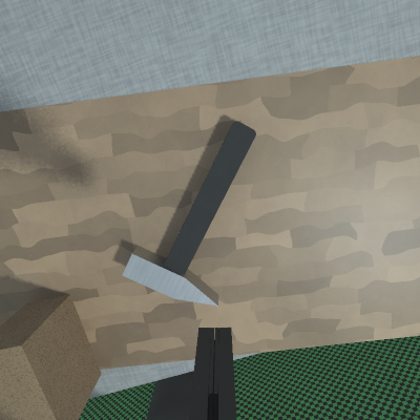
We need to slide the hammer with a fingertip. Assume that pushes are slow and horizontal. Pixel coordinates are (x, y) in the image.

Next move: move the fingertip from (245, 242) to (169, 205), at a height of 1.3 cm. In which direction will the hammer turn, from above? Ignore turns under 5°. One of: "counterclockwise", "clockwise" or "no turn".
counterclockwise
